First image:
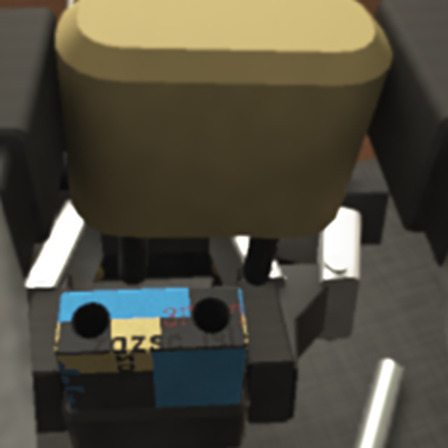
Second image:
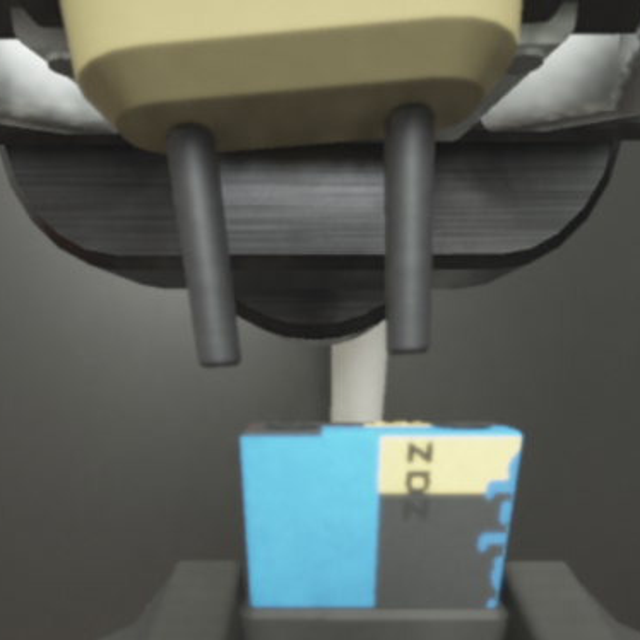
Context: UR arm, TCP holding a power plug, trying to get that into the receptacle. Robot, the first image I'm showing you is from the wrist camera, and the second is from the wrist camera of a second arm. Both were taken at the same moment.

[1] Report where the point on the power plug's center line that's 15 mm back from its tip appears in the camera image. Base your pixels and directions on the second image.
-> [302, 175]
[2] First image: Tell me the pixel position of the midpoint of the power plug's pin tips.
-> [194, 275]
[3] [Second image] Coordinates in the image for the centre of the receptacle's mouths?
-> [377, 426]
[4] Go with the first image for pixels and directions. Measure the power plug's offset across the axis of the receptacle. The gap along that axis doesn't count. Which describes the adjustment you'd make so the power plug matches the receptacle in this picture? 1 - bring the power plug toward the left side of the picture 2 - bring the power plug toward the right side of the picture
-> 1
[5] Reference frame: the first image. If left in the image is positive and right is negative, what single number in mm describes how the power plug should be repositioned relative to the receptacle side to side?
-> +7 mm
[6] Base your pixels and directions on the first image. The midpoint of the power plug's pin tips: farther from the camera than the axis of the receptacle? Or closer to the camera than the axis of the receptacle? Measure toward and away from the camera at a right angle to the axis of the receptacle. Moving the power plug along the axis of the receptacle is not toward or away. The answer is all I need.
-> farther
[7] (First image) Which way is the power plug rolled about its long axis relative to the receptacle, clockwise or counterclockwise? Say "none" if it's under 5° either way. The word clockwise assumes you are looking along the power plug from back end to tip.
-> none
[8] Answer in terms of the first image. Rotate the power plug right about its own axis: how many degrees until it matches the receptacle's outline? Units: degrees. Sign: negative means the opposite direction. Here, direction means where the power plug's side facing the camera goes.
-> 1
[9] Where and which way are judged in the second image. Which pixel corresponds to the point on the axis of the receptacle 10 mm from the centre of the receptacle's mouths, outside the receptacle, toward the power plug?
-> [381, 325]
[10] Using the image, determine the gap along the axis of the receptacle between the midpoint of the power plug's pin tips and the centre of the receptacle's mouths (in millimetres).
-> 7
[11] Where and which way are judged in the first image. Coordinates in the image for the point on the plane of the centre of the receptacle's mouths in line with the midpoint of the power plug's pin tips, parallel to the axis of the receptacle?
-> [194, 298]
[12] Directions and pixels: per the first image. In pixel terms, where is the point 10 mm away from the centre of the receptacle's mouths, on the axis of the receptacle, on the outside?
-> [148, 282]
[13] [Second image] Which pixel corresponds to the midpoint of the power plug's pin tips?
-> [313, 360]
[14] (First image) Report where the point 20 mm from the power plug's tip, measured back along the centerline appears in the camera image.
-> [204, 190]
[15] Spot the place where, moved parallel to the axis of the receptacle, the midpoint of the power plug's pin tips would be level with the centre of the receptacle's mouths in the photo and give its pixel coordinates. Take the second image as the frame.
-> [314, 430]
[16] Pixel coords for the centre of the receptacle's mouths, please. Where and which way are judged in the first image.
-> [151, 318]
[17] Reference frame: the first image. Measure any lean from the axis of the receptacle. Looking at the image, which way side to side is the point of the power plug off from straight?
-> Left
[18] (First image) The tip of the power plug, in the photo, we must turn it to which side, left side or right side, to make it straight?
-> right
